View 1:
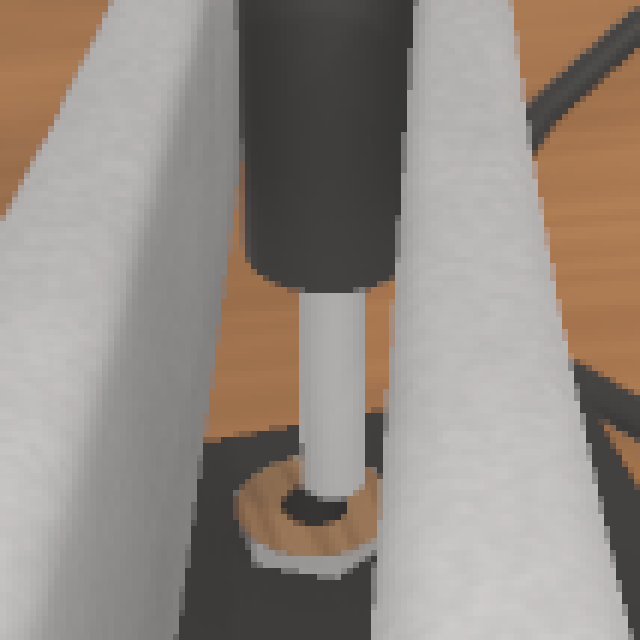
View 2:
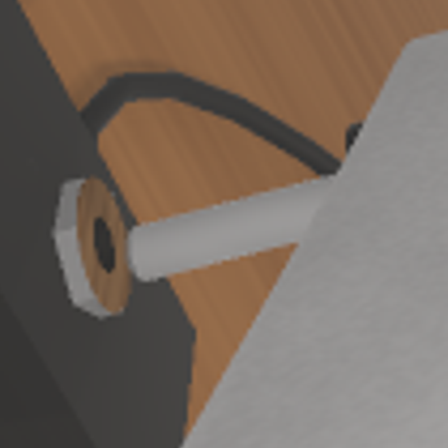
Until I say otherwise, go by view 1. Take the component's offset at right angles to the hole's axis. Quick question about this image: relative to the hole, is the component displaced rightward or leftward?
It's displaced rightward.
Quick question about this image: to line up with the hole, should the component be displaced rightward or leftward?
It should be displaced leftward.
